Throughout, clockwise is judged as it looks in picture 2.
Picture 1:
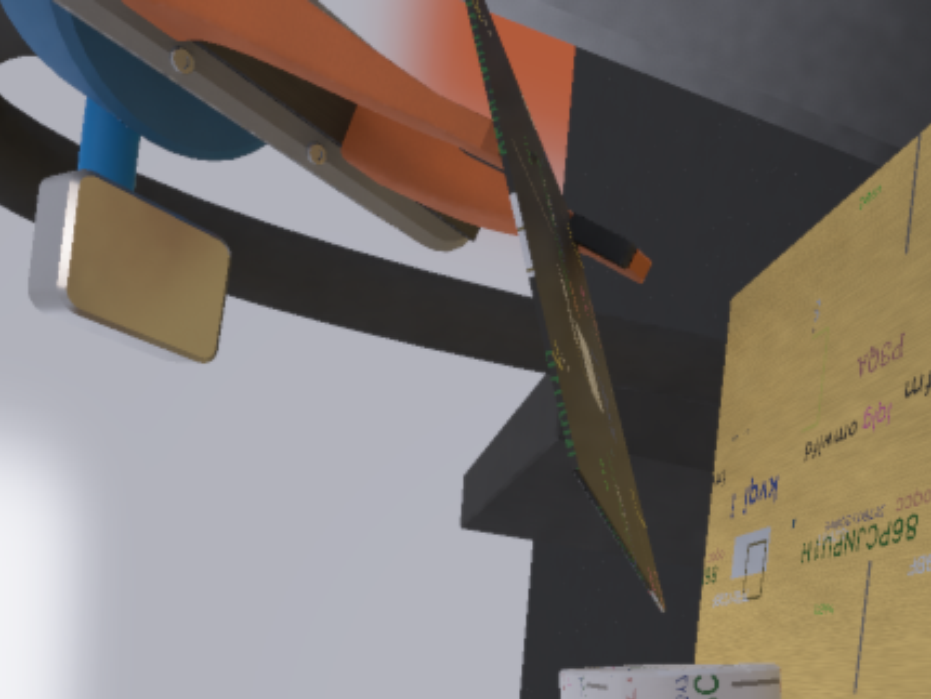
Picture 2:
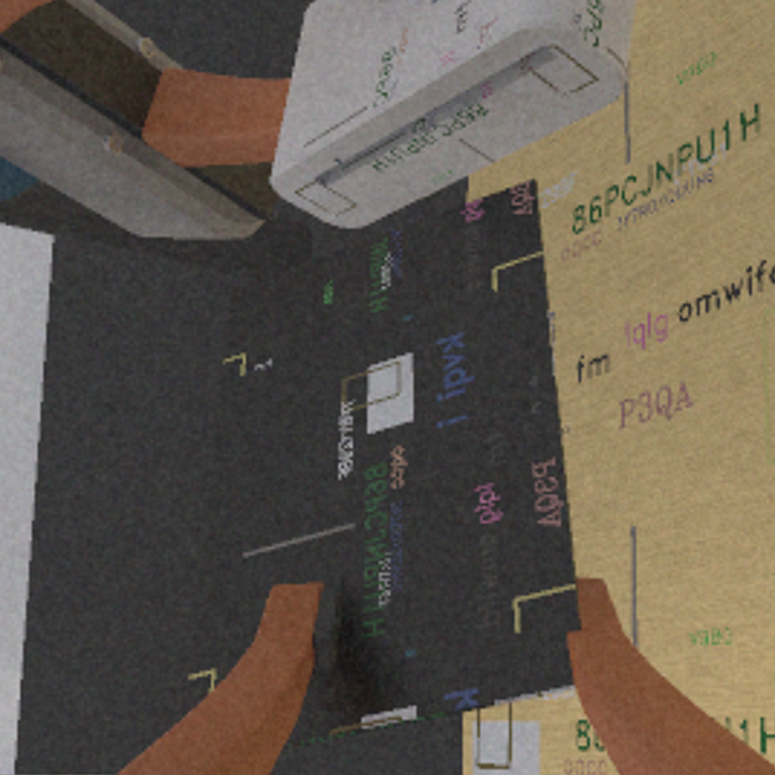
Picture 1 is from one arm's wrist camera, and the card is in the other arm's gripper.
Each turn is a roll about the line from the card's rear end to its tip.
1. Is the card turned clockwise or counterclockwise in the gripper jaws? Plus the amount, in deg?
Counterclockwise, 23°
